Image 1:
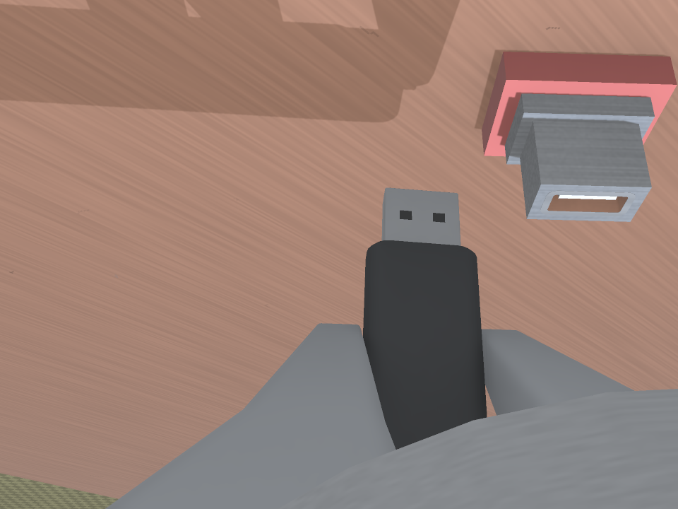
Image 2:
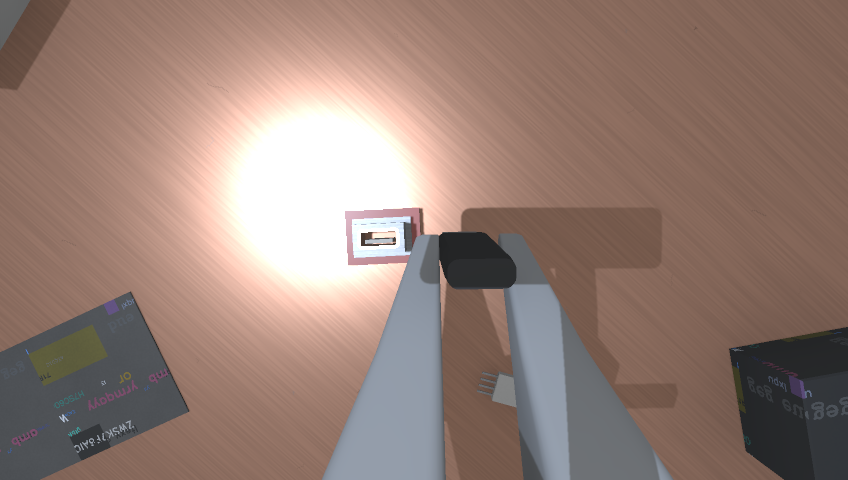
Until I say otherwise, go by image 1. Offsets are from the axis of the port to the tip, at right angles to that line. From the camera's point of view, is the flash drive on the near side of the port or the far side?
The near side.

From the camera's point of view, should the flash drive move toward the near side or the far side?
Toward the far side.

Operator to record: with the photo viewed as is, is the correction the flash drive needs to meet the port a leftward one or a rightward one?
Rightward

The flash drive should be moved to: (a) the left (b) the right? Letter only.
b

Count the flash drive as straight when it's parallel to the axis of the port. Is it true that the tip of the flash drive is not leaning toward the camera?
Yes
